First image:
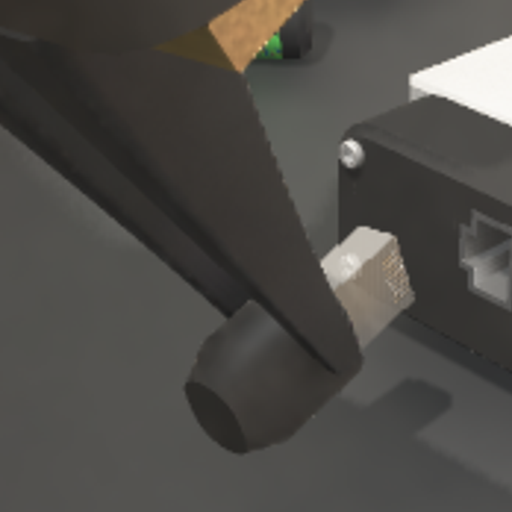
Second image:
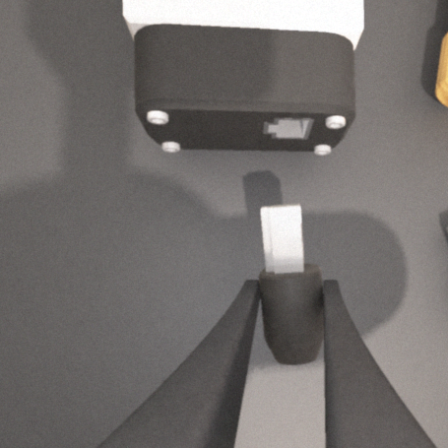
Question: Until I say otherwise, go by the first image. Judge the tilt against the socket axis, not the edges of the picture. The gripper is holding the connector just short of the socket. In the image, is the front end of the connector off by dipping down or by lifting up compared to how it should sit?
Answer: up
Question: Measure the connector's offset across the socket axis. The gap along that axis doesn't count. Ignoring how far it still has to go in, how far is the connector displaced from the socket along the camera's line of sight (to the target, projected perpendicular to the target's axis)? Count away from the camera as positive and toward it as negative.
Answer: -2.6 mm
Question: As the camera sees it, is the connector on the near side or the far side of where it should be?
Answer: the near side
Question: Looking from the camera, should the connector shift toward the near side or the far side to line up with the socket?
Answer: Far side
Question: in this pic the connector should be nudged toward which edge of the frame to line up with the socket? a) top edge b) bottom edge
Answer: b
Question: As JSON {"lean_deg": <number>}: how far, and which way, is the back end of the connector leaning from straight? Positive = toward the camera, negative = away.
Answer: {"lean_deg": -5.8}
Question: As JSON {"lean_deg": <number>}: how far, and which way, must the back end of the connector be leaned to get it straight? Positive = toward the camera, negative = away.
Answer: {"lean_deg": 5.8}
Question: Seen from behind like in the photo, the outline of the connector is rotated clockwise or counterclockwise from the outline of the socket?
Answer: counterclockwise
